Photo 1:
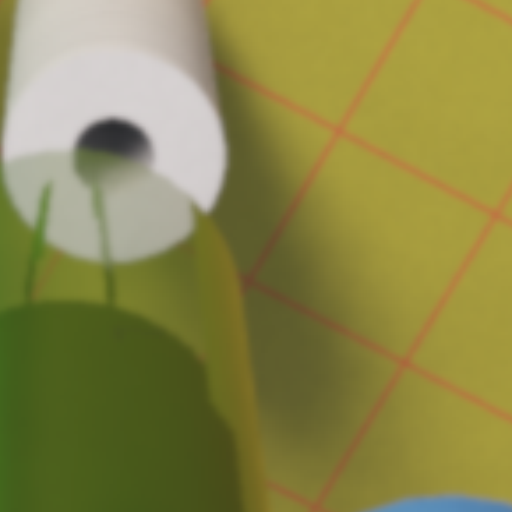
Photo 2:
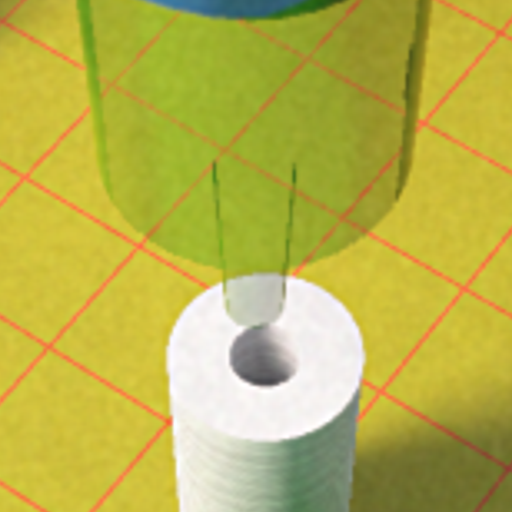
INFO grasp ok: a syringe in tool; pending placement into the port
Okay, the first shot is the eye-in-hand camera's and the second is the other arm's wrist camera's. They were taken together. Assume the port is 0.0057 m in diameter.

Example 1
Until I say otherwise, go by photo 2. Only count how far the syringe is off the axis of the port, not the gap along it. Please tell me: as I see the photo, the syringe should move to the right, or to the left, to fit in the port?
To the right
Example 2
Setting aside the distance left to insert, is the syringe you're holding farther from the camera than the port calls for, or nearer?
Nearer
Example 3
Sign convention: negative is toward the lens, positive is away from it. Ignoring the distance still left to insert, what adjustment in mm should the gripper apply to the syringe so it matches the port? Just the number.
3
